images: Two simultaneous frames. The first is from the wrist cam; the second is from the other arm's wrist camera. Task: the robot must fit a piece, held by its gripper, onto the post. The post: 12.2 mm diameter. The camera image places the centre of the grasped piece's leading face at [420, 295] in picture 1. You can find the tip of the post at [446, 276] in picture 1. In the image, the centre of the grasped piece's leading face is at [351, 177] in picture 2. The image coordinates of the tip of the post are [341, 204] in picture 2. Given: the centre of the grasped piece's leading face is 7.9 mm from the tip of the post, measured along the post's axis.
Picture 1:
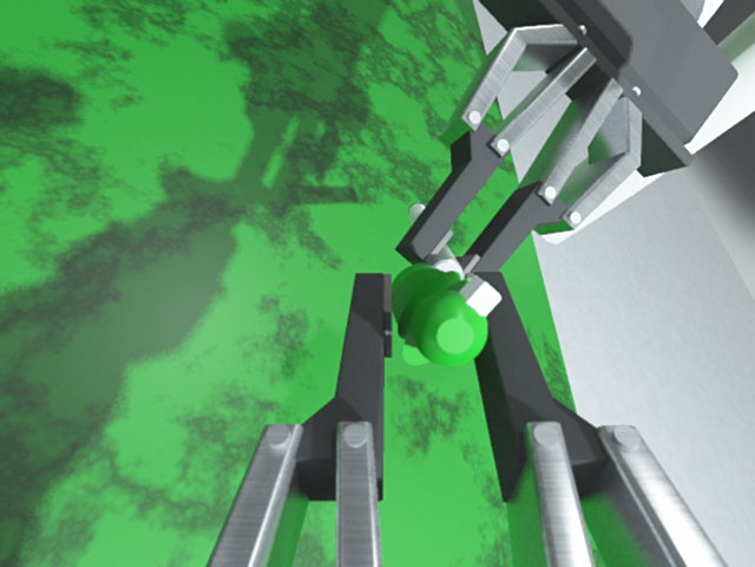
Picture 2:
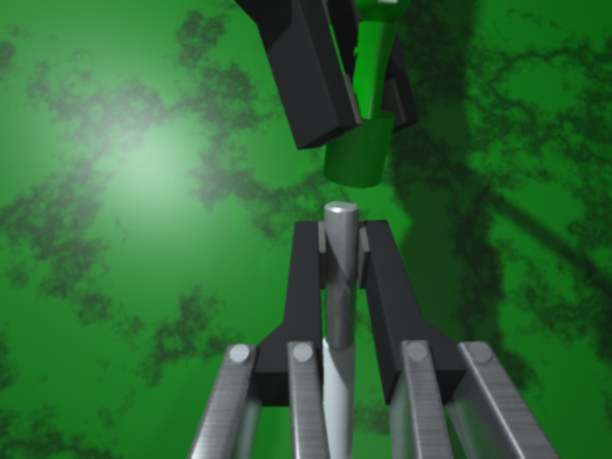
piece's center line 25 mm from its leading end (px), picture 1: [430, 306]
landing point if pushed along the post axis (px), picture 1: [419, 287]
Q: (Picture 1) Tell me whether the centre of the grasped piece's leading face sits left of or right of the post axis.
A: left
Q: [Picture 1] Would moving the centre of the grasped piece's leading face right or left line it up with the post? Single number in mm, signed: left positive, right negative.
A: -10.7
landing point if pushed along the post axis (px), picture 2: [350, 197]
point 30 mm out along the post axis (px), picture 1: [459, 306]
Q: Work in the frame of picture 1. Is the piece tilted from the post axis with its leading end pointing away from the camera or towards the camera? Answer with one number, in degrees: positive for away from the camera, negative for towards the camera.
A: +11
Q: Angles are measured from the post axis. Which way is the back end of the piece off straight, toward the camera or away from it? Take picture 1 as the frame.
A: Toward the camera, by 11°.
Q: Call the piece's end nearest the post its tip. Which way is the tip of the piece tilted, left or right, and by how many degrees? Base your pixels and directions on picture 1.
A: Left, 6 degrees
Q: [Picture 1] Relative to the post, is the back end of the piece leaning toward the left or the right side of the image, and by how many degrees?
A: Toward the right side, 6 degrees
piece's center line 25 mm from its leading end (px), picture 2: [363, 106]
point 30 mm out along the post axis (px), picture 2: [343, 114]
